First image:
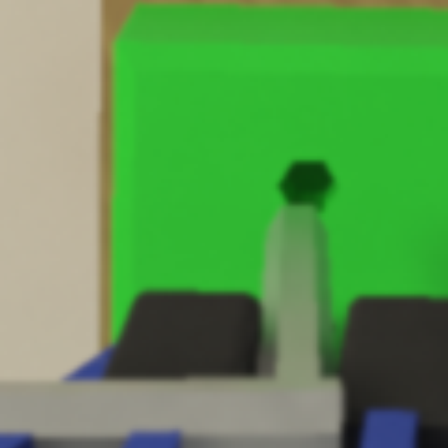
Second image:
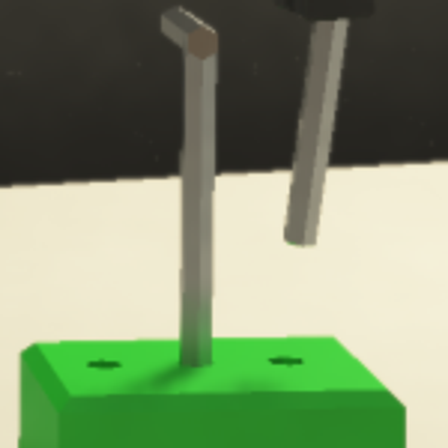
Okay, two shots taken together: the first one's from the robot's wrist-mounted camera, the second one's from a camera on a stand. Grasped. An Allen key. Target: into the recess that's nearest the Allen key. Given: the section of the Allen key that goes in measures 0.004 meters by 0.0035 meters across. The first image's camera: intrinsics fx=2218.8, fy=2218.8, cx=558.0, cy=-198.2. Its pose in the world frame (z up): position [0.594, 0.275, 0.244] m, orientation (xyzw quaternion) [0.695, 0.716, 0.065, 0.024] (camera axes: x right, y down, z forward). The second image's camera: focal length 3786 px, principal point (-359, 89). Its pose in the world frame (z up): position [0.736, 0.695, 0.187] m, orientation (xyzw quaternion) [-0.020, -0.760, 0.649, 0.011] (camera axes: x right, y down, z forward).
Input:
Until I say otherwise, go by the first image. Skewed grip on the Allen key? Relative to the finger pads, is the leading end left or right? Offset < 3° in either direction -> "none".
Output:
Left
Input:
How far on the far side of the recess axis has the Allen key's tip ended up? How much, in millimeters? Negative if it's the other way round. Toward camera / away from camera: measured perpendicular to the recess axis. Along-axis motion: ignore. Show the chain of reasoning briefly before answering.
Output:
The first image: leading end at (297, 230), recess at (308, 186)
The second image: leading end at (299, 243), recess at (286, 361)
Let g be the gap along the axis, d the offset away from the first image's camera, and s the offset to the right in the first image
s ≈ -0.2 mm
In the first image it looks 3.0 mm out along the axis: 0.3 g + 0.95 d = 3.0
In the second image it looks 13.7 mm out along the axis: 0.97 g - 0.01 d - 0.22 s = 13.7
Solving: g = 14.1 mm, d = -1.3 mm
Answer: -1.3
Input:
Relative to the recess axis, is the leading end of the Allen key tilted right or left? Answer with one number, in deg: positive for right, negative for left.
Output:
-2
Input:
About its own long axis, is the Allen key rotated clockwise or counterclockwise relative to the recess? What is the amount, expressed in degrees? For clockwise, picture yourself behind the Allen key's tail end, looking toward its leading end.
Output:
0°
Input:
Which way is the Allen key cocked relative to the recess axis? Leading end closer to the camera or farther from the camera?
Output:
Farther
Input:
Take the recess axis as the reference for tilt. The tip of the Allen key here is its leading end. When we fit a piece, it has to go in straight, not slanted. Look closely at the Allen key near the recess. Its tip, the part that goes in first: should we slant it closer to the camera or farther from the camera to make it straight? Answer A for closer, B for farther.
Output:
A
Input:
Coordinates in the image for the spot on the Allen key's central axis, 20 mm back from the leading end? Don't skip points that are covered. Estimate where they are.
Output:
(297, 304)
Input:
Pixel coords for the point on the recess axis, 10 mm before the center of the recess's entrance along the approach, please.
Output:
(300, 230)
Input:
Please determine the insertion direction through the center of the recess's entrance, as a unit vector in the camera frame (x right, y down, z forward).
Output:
[-0.06, -0.13, 0.99]
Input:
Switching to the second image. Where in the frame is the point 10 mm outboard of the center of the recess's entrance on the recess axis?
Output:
(287, 277)
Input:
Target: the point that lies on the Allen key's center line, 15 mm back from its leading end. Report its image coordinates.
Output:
(316, 117)
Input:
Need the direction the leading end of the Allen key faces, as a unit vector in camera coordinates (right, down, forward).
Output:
[-0.10, 0.97, 0.21]
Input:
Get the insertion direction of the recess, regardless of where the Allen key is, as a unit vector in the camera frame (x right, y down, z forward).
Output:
[0.01, 0.99, 0.16]
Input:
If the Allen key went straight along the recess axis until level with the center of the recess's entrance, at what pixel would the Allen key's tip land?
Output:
(297, 360)
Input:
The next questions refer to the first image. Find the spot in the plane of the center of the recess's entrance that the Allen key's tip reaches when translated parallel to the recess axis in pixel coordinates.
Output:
(308, 169)
